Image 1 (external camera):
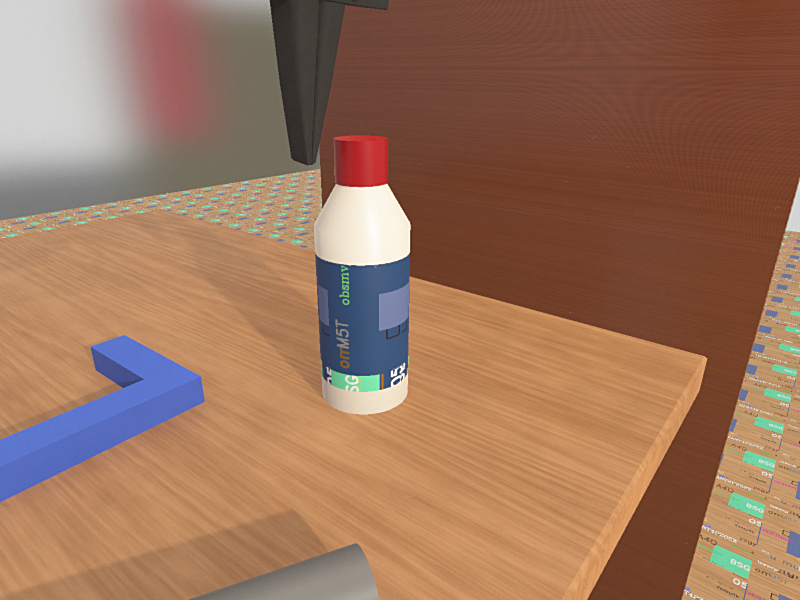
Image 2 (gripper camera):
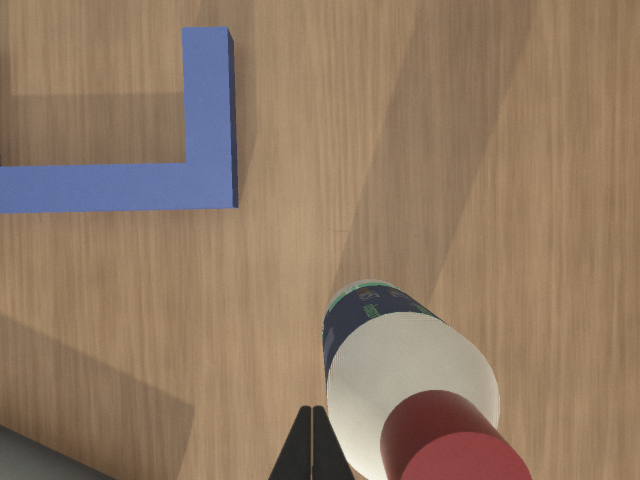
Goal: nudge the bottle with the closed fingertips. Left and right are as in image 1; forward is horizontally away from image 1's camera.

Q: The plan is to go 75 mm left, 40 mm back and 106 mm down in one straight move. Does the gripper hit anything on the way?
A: No.
